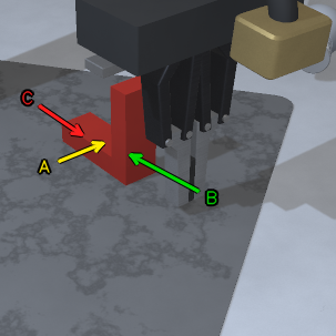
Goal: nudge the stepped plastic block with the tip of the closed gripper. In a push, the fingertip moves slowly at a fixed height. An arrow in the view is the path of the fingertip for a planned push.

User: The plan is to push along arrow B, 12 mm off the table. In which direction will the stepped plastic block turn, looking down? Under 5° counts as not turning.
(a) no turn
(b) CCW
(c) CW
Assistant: a
